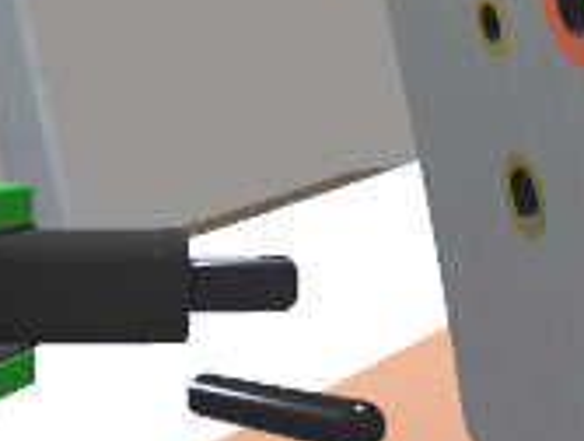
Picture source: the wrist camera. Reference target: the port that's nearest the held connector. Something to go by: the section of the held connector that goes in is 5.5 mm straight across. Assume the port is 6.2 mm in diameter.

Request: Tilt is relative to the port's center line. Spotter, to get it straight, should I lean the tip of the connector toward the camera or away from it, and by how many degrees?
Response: Toward the camera, 3°
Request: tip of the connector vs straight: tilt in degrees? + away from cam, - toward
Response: +3°
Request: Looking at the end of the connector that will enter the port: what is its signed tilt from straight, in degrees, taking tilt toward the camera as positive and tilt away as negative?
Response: -3°
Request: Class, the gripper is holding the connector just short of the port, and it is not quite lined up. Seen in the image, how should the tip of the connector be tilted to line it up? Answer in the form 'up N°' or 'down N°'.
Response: up 12°
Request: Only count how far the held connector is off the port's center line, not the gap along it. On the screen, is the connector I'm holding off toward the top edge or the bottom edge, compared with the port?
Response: bottom
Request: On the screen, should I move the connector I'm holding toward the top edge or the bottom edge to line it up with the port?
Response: top
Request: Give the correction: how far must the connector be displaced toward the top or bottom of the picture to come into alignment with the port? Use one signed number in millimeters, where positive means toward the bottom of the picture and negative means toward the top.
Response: -3 mm
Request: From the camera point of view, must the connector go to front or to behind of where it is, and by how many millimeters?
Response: To front, 2 mm
